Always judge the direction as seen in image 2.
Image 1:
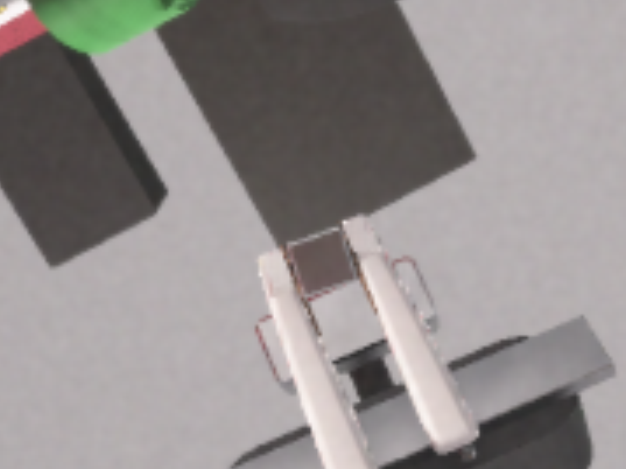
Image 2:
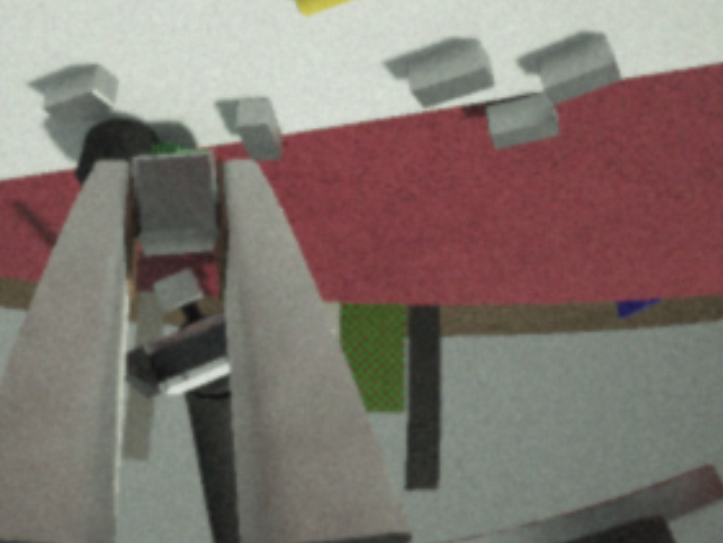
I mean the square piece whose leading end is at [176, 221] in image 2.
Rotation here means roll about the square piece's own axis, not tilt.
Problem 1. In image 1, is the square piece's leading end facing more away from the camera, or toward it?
Toward
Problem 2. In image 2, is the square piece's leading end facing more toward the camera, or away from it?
Away
